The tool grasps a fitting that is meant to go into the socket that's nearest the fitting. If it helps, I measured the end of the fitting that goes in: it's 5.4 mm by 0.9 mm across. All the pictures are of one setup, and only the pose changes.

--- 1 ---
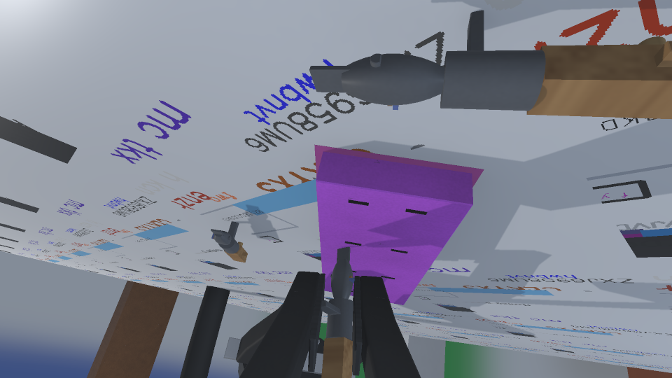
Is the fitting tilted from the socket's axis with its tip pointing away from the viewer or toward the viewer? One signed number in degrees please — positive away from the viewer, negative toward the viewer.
3
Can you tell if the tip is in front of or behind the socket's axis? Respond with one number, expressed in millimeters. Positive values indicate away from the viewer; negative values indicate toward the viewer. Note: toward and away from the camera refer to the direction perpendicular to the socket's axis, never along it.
4.9
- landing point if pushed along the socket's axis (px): [344, 247]

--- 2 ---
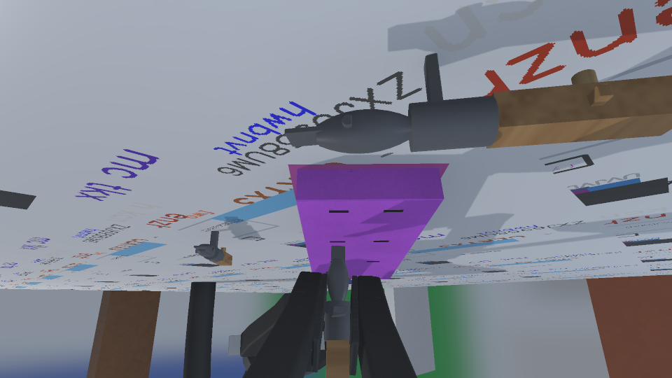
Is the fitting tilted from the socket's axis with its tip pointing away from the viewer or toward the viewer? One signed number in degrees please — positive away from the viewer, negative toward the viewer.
2
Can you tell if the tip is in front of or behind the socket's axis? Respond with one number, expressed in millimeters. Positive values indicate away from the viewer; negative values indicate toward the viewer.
-3.6
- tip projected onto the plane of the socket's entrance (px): [338, 238]
